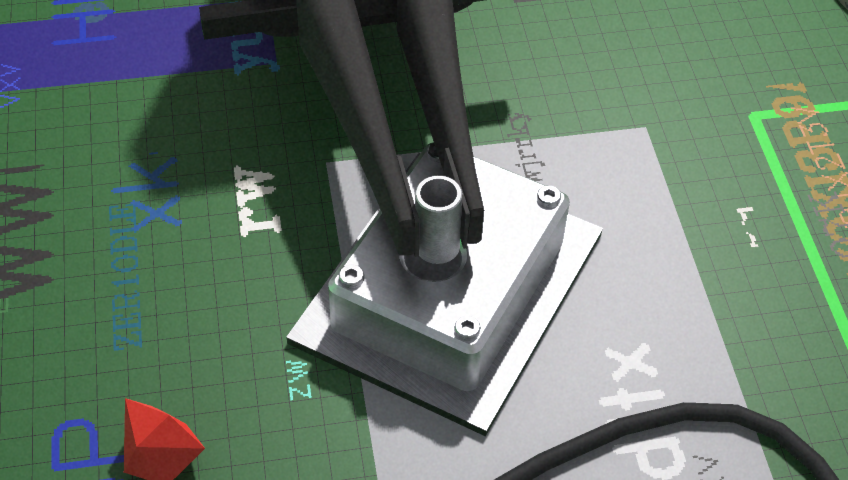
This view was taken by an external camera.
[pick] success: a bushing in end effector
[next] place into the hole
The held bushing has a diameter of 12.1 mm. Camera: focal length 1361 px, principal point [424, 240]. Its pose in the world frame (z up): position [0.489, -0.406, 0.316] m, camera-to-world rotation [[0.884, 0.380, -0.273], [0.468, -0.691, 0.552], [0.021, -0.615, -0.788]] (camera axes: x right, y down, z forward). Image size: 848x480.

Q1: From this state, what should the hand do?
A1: It's lined up and straight, so guide it straight in.

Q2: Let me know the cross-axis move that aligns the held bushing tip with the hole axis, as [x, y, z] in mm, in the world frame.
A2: [-0.9, -0.5, 0.0]

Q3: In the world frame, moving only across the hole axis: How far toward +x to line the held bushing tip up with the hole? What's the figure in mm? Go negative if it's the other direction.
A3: -0.9

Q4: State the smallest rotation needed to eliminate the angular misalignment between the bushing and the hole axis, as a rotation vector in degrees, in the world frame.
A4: [-1, 0, 0]

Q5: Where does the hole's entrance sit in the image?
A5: [433, 254]

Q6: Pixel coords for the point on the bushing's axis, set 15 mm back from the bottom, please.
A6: [438, 210]

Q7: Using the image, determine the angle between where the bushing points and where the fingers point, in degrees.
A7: 91

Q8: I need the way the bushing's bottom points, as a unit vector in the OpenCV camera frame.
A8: [-0.01, 0.60, 0.80]

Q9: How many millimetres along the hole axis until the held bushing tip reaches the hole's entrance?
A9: 3.9 mm

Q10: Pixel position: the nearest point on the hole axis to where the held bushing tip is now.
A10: [433, 245]

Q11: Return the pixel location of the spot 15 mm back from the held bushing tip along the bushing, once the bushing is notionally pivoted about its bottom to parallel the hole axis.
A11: [439, 210]

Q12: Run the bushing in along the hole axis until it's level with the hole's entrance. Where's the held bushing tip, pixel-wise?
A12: [437, 254]
